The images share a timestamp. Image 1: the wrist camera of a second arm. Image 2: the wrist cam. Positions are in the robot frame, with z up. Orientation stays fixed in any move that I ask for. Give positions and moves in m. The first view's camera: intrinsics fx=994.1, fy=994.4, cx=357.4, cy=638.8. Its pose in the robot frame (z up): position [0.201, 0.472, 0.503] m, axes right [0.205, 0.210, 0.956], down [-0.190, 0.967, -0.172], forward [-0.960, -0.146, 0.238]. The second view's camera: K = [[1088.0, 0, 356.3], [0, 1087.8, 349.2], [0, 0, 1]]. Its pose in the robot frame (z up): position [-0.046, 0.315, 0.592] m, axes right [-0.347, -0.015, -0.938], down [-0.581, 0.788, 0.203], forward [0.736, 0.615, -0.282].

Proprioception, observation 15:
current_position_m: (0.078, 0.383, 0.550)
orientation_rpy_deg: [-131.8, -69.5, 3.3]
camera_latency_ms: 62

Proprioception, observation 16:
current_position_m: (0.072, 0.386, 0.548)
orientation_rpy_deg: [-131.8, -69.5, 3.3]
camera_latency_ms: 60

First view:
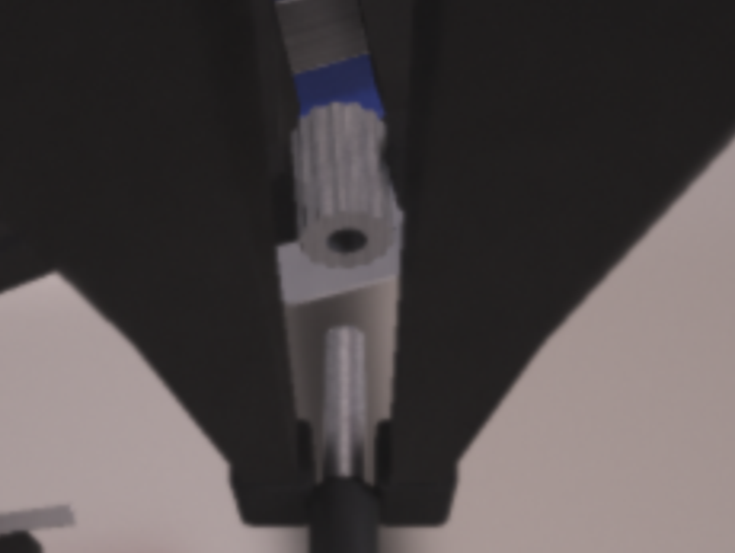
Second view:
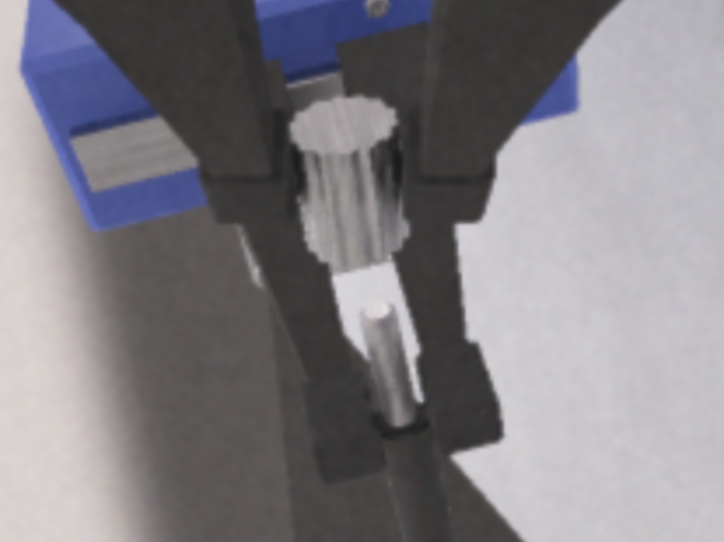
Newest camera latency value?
60 ms

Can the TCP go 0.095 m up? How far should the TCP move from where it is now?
(0.000, 0.000, 0.095)

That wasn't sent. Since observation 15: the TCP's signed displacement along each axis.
(-0.006, 0.003, -0.002)

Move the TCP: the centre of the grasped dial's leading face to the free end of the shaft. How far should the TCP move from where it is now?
(0.002, 0.015, -0.004)
